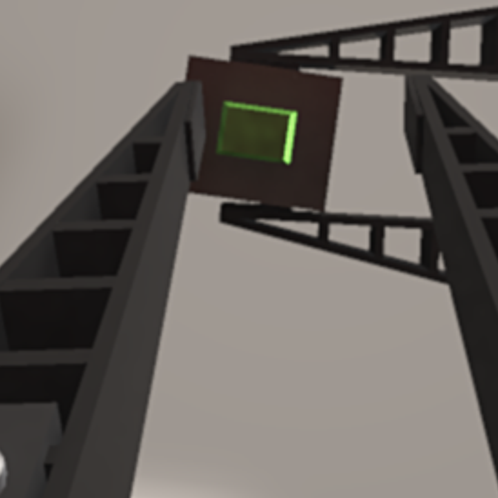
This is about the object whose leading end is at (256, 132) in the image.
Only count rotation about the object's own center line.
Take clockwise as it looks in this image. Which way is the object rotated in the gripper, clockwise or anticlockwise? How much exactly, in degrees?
Clockwise, 5°
